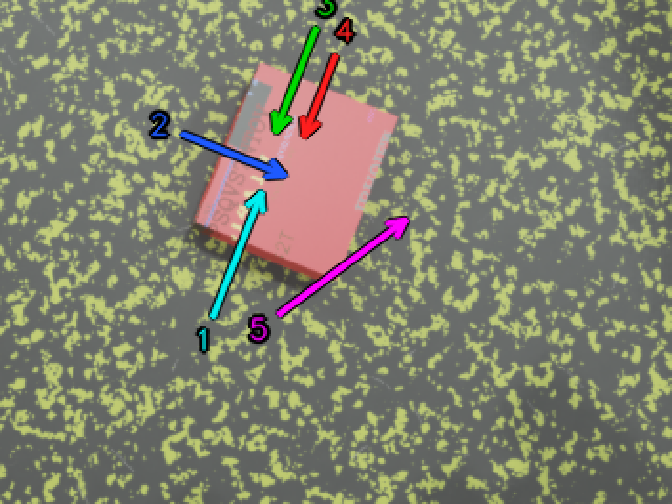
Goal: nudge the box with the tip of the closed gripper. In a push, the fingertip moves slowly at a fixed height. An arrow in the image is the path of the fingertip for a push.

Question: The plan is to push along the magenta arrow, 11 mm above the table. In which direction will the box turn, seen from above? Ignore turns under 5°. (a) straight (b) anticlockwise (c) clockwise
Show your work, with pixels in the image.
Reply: The push goes from [279, 313] to [405, 220].
In the image, it goes mostly right.
The center of mass is at [291, 173].
The push's line passes below the center of mass.
Pushing right, below the center of mass, turns it counterclockwise.
Answer: b
